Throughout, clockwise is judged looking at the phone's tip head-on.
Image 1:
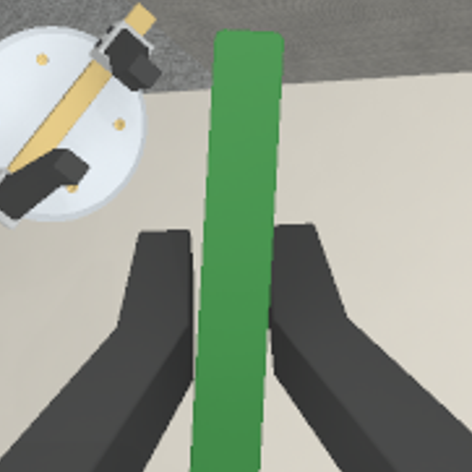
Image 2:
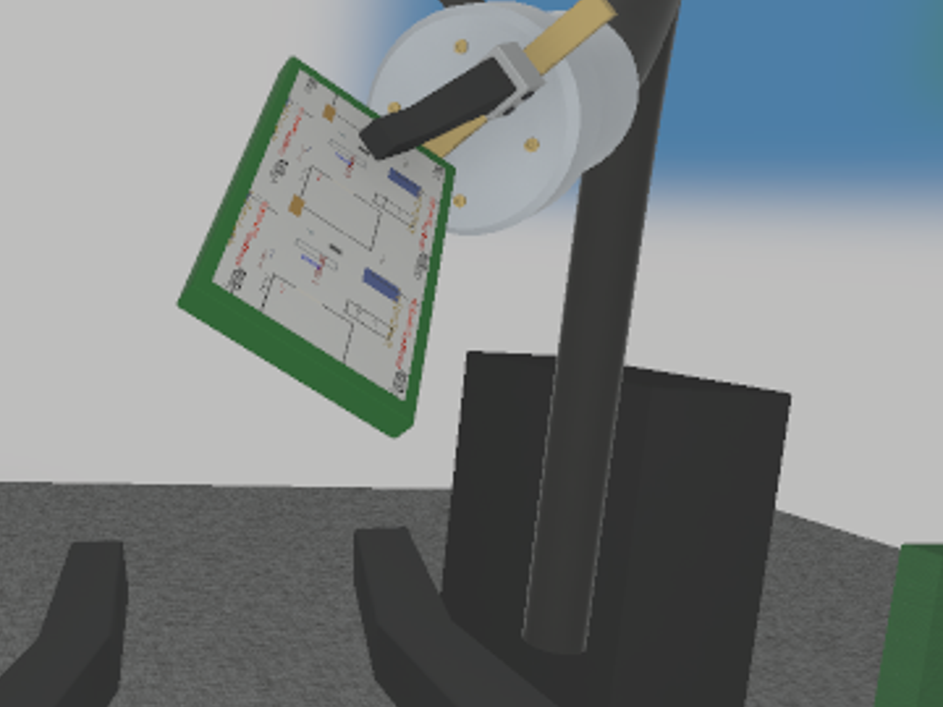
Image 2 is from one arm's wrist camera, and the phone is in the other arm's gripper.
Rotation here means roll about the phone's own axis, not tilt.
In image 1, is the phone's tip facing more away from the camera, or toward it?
Away
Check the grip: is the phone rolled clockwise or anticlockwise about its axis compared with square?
Anticlockwise
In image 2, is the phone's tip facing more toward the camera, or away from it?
Toward
